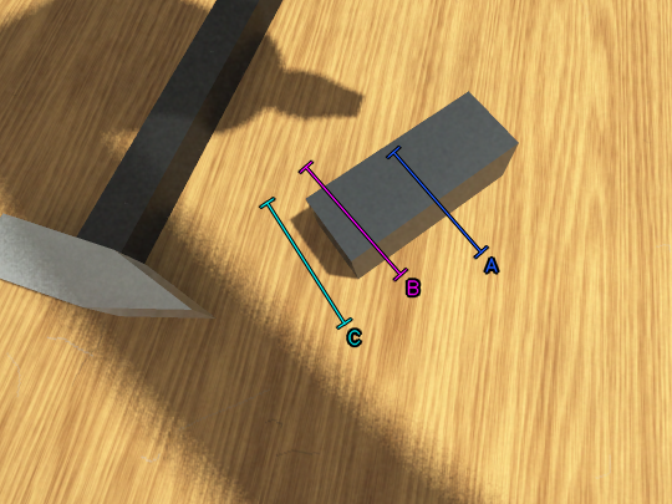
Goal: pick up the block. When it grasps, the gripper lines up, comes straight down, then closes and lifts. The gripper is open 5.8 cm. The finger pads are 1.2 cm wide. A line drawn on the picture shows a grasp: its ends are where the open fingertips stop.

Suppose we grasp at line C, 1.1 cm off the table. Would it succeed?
No
